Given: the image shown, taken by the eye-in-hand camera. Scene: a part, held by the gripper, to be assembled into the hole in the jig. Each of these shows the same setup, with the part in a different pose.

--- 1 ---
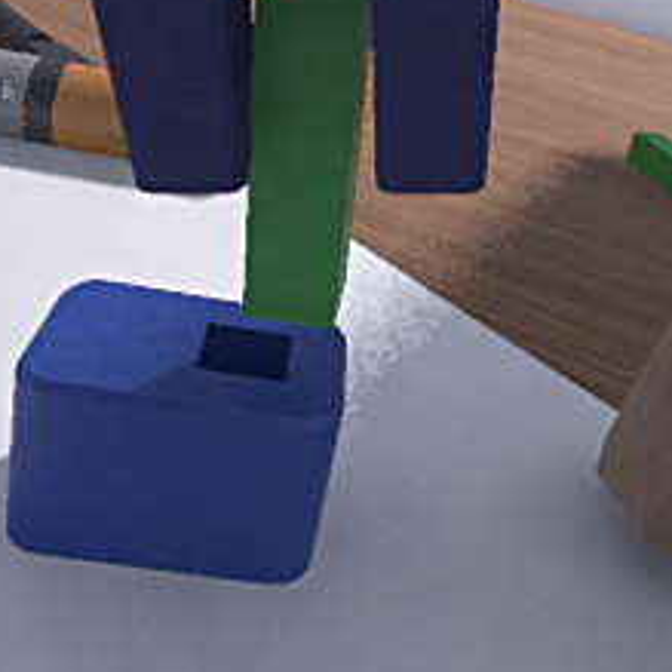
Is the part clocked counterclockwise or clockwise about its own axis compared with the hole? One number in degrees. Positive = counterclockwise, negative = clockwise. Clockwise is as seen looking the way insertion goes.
-6
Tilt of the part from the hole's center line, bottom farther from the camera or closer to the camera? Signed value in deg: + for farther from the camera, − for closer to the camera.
+6
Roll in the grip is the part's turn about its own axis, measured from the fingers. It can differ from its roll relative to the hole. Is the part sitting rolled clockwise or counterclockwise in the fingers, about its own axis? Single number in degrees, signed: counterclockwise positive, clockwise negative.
-5
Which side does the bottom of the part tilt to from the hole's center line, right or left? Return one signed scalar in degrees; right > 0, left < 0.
+5
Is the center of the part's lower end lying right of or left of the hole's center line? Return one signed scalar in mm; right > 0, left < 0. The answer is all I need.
+4.4
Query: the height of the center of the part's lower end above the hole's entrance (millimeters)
7.6 mm

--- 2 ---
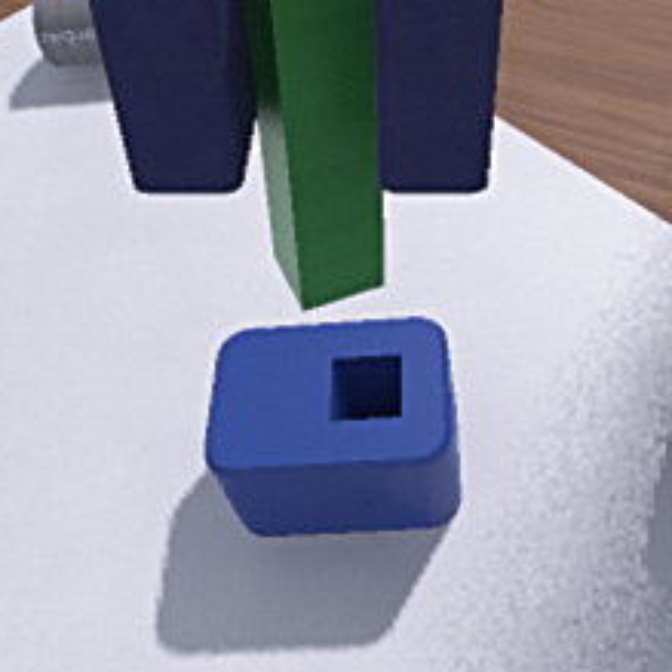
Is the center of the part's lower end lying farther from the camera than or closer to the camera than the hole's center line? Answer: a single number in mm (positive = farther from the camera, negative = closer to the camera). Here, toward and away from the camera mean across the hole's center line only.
-2.2
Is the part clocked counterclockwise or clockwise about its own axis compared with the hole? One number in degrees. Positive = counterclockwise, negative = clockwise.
+24
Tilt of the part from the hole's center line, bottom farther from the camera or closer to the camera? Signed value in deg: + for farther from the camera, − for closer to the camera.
-6
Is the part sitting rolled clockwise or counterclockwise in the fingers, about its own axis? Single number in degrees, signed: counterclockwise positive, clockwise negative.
+24
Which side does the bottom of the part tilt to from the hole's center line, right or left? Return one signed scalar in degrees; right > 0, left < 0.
-8
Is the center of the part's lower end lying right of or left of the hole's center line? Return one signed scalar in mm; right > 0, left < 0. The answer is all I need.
-0.6
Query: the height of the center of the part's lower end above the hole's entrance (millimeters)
29.8 mm

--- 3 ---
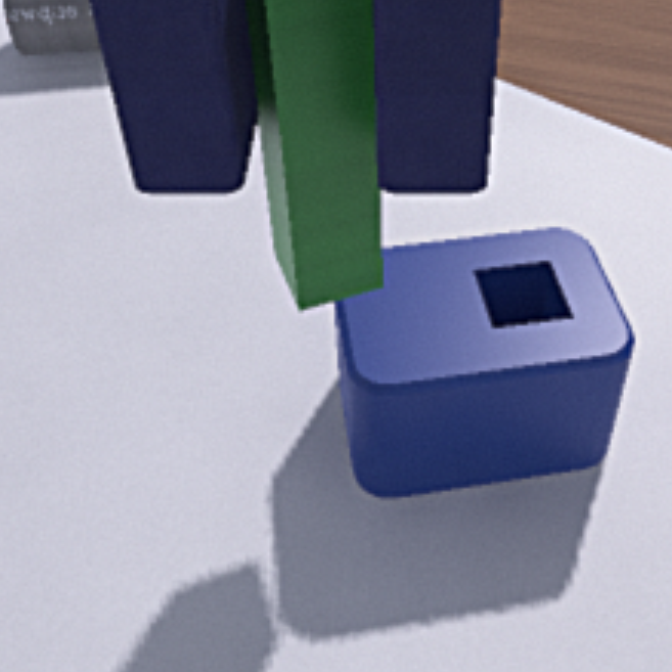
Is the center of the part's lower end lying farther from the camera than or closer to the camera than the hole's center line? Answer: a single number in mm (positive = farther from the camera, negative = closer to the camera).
-4.9
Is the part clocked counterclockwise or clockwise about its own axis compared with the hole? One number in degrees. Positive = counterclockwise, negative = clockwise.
+12
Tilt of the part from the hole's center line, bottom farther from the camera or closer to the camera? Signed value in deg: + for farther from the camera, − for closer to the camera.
0
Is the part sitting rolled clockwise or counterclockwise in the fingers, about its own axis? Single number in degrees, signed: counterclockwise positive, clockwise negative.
+22
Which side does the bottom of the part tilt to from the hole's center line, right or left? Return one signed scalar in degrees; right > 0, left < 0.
0
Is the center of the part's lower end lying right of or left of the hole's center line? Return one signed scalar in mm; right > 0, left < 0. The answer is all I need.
-22.6
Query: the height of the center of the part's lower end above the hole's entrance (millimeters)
7.8 mm

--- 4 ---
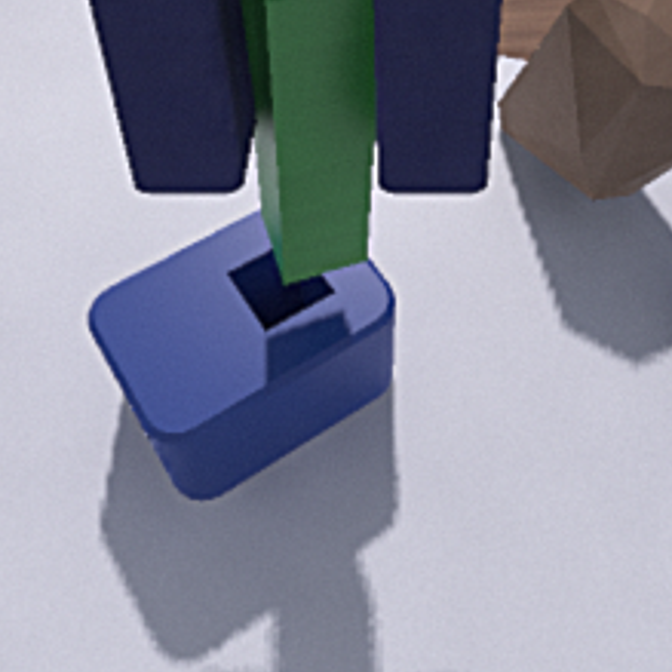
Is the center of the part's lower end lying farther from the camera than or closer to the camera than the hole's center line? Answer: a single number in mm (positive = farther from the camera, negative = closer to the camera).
-1.1
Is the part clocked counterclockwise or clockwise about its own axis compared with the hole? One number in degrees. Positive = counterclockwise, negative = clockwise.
-14
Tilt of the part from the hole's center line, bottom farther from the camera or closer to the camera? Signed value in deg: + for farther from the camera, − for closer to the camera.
-1
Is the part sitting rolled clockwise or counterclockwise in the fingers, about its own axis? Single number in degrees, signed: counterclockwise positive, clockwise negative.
+20
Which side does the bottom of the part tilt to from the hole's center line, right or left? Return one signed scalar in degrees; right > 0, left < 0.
-3
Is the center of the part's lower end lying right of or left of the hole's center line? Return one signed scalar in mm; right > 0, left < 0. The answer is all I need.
+4.5
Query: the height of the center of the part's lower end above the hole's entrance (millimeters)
10.6 mm

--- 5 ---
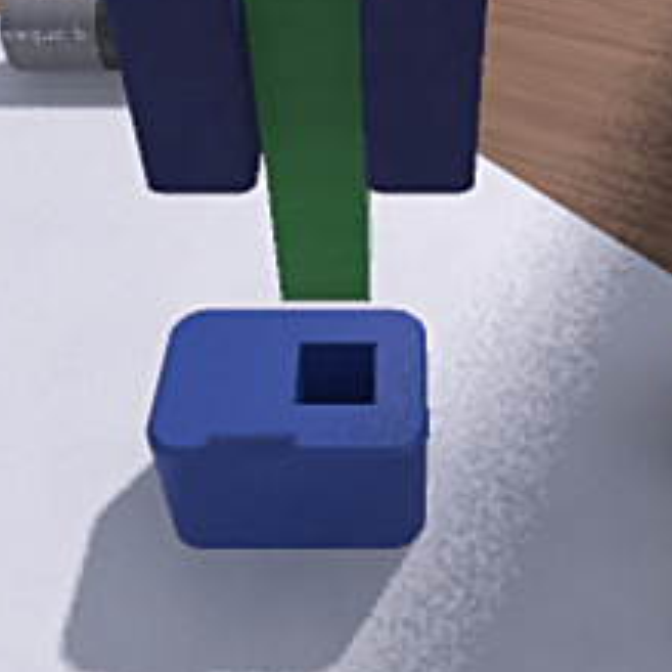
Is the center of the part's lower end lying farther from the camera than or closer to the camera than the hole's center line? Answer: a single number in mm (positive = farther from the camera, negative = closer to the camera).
0.0
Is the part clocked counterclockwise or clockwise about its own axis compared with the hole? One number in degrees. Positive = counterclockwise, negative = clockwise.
0
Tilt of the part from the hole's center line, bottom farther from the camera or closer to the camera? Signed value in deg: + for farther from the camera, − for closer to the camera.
0
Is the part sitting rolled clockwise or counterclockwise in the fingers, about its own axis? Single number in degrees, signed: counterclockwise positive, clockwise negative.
0
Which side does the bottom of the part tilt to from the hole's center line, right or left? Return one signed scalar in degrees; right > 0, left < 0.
0
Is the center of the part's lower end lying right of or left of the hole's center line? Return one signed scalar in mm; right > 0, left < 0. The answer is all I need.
0.0
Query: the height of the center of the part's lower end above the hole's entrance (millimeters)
17.9 mm

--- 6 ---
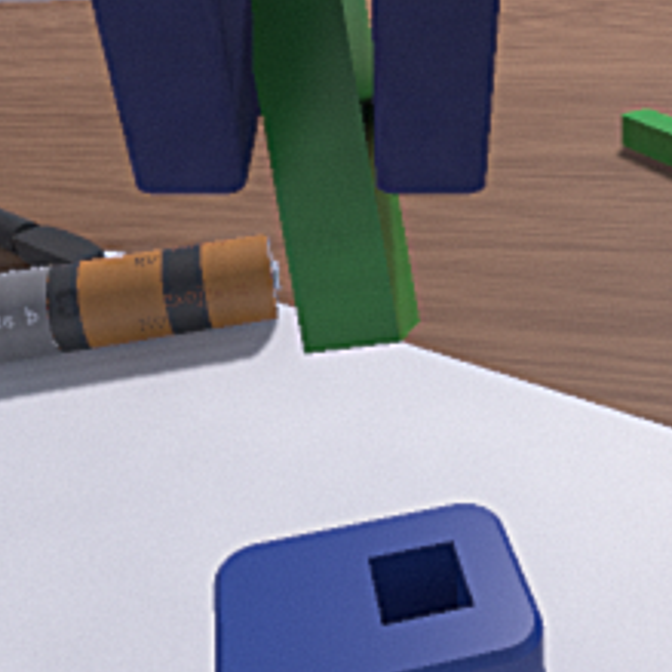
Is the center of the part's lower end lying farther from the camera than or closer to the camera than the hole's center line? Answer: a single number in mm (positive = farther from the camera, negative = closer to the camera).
+3.6
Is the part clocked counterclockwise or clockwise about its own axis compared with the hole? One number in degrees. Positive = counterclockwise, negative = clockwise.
-21
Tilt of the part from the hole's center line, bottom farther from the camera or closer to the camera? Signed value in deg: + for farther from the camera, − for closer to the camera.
-20
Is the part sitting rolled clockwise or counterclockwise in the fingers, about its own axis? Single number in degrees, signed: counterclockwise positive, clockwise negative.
-12
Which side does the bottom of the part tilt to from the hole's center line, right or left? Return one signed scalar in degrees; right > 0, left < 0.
+3
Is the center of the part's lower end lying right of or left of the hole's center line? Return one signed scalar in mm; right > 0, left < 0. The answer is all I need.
-3.0
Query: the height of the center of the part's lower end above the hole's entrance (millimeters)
28.9 mm

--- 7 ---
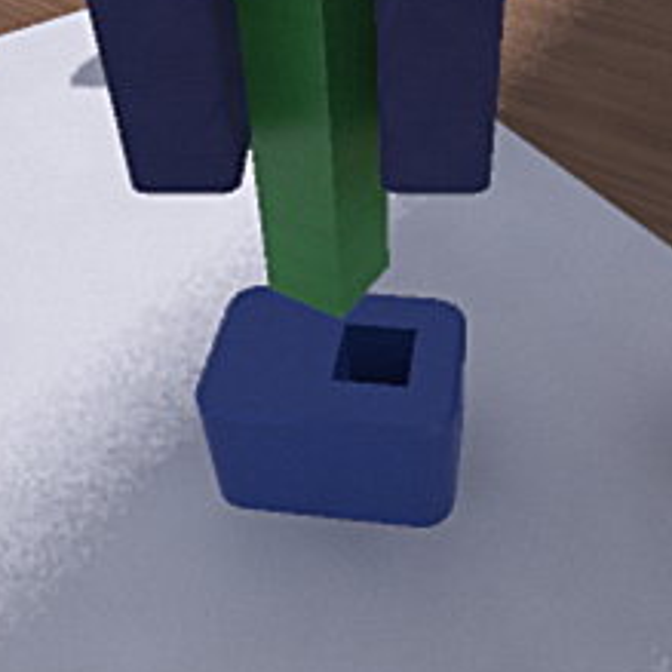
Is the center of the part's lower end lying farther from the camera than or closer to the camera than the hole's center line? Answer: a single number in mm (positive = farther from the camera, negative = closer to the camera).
-6.1
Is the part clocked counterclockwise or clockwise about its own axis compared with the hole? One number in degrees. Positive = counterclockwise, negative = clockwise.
-23
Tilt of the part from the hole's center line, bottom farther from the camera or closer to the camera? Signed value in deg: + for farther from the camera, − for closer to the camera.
-2
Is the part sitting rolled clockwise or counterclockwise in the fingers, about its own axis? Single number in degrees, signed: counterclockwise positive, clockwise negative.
-30
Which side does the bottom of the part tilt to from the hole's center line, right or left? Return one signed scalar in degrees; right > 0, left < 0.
-1
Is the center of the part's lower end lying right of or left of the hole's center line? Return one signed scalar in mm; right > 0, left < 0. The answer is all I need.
-4.6
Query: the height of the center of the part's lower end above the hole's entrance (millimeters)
20.8 mm

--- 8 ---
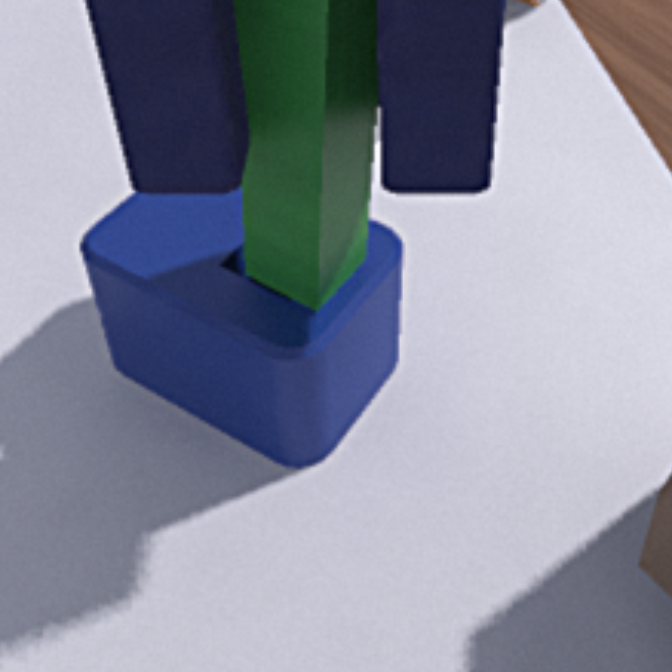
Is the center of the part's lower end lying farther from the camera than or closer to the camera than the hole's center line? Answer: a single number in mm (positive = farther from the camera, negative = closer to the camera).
-2.4
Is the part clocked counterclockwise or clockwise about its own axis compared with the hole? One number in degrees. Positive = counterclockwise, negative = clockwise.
0
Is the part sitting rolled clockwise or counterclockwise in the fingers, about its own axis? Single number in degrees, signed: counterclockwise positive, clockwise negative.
-31
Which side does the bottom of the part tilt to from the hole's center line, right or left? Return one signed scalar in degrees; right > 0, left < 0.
-3
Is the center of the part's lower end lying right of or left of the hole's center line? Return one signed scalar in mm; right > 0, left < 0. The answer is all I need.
+2.8
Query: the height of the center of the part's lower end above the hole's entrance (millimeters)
0.5 mm
